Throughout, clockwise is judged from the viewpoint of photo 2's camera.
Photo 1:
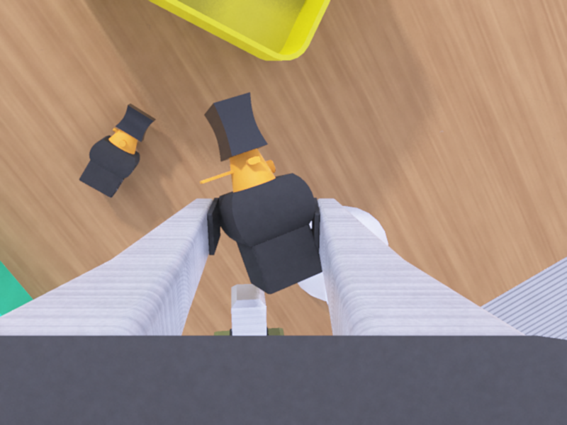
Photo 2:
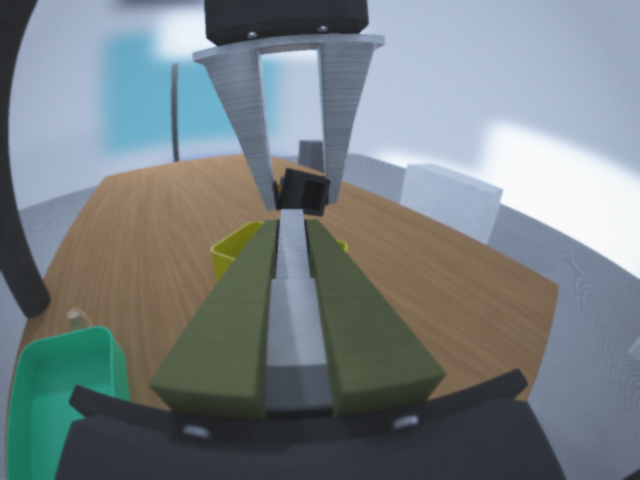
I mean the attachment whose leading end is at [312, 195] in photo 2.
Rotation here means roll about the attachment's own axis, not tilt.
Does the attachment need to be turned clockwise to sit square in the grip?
no
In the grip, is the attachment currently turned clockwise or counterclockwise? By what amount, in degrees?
19 degrees clockwise
